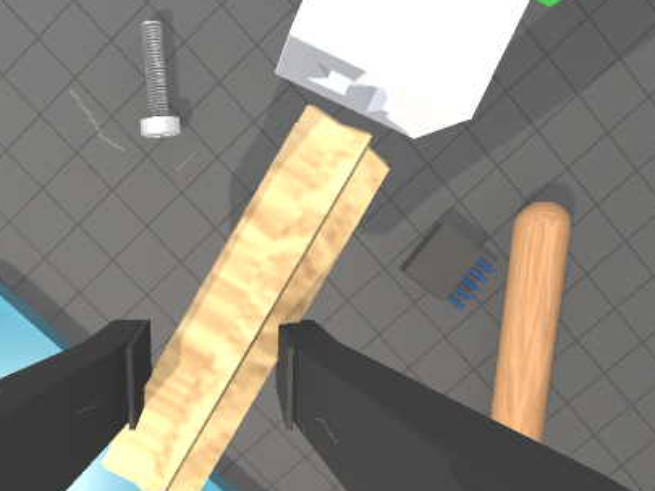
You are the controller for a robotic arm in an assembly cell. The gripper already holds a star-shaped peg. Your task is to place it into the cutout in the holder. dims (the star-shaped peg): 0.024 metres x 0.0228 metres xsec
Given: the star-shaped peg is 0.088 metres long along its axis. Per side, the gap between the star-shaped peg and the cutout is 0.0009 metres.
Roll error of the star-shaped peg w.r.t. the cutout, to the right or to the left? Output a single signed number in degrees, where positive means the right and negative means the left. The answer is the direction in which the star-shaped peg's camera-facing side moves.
0

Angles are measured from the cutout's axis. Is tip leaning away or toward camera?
away

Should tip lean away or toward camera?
toward

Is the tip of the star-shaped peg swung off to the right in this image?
Yes.

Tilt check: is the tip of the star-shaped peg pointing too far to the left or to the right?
right

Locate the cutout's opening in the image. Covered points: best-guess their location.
[360, 94]

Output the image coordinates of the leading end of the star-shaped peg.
[343, 135]

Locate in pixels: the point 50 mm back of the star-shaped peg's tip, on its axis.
[228, 333]

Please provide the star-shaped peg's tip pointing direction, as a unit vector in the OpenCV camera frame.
[0.50, -0.86, -0.05]

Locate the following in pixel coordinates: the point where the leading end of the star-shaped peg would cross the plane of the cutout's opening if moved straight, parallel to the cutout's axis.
[361, 95]

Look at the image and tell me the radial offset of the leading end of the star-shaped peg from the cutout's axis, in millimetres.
1.3 mm
